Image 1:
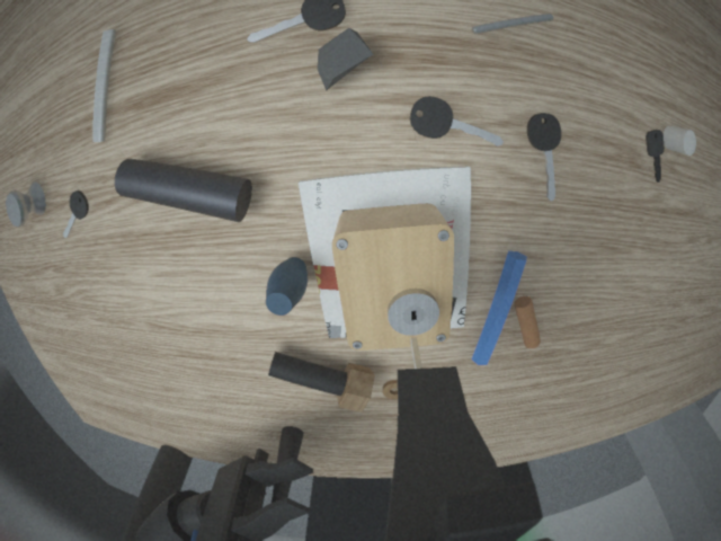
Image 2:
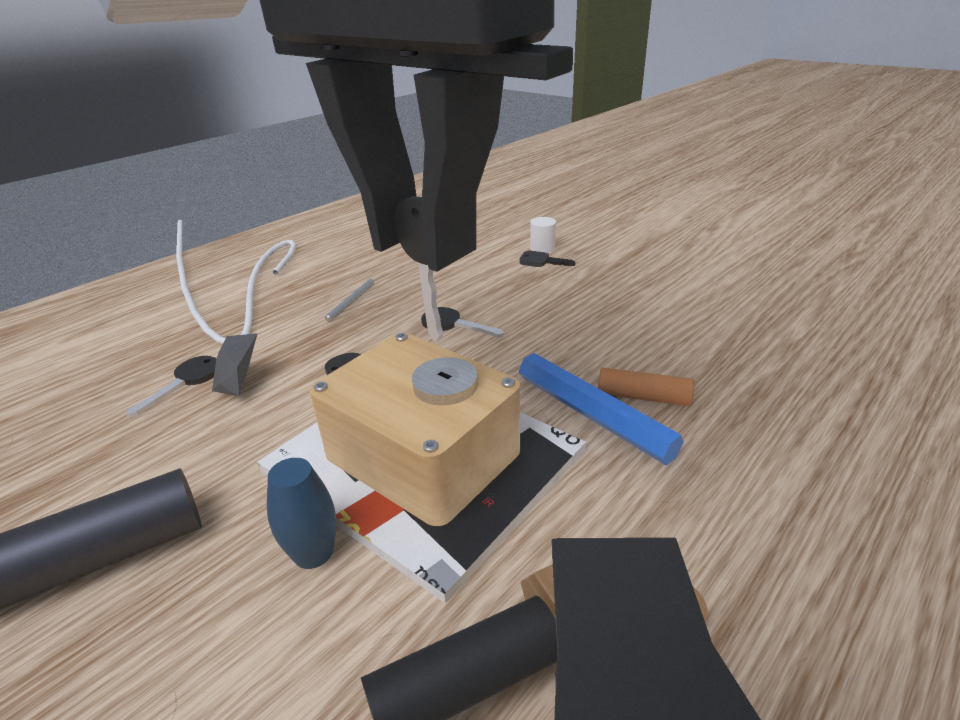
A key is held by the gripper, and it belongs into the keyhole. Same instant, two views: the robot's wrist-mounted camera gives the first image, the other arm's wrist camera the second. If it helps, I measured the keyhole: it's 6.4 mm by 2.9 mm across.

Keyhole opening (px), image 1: (413, 315)
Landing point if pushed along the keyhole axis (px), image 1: (409, 315)
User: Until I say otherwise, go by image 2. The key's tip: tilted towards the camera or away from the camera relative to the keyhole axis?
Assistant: Towards
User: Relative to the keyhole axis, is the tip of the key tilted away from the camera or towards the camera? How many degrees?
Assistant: 2.2° towards
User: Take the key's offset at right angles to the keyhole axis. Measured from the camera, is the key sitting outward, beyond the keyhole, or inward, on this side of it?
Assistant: Inward
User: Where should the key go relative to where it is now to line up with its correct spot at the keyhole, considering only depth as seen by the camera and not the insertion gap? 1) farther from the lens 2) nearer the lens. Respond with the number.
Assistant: 1
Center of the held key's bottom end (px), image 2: (436, 339)
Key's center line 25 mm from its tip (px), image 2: (428, 282)
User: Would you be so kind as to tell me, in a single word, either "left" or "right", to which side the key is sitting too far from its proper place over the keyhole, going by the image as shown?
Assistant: left
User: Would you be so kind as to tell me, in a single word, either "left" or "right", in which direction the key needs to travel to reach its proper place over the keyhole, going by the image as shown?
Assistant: right
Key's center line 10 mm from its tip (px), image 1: (415, 352)
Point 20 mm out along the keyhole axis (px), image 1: (418, 340)
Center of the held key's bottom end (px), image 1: (413, 339)
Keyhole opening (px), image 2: (444, 375)
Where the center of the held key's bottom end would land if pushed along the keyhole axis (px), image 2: (440, 378)
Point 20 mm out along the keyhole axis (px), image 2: (441, 335)
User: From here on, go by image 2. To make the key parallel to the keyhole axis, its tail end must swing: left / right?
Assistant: Right
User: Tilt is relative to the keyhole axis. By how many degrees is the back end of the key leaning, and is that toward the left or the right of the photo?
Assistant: 2.4°, toward the left.
